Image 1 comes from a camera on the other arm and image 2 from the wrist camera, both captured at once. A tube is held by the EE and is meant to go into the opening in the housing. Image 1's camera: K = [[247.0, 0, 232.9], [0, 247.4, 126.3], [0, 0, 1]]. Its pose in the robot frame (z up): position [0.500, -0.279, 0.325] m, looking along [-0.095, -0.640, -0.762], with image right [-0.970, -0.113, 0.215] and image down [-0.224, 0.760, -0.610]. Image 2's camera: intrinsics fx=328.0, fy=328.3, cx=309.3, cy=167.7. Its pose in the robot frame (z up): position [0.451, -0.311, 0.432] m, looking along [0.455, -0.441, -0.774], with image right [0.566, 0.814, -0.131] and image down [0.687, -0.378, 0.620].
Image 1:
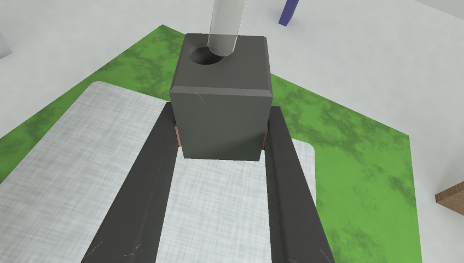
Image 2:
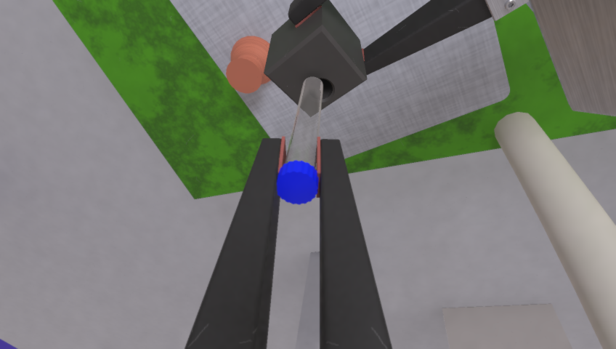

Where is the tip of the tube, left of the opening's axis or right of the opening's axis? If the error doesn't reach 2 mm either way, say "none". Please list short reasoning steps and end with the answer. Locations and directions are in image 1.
Tip at (220, 48), opening at (206, 53)
Gap along the axis ≈ 2.7 mm
Pushed straight in, it lands at (220, 53)
Its miss has a component of 14.5 px right
Scale that way ≈ 2.28 px/mm
Offset = 14.5 / 2.28 = 6.4 mm
Answer: right
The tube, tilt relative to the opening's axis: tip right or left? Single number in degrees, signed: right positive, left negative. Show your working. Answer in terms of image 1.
Tip at (220, 48)
10 mm back along its center line: (224, 27)
If it were straight, that would be at (220, 26)
The difference has a component of 4.2 px right
At about 2.5 px/mm, that's 4.2 / 2.5 = 1.7 mm
Its rear end leans asin(1.7 / 10) = 10° that way, so its tip points left
Answer: -10
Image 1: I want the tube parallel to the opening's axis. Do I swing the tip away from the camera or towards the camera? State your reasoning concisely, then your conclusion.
If it were straight, the tube would be seen about 57° from end-on
It's seen about 52° from end-on
Its rear end leans 57 - 52 = 5° towards the camera, so its tip points away from the camera
Answer: towards
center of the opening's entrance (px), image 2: (320, 90)
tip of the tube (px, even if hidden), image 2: (313, 86)
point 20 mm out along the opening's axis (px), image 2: (320, 112)
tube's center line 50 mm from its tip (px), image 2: (305, 131)
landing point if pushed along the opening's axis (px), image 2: (313, 83)
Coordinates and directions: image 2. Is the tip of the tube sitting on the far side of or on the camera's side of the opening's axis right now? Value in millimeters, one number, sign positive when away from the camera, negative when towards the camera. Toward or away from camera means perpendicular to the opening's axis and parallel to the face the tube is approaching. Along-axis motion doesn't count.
-4.7
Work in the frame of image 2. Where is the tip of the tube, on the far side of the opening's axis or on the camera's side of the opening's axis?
camera's side
